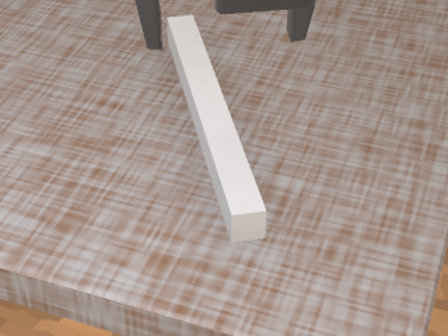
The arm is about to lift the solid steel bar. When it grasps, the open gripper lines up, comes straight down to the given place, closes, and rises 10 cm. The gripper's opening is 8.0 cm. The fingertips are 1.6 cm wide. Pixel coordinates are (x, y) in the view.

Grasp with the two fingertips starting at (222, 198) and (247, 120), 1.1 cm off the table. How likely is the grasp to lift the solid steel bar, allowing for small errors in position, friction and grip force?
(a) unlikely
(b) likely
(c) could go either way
a
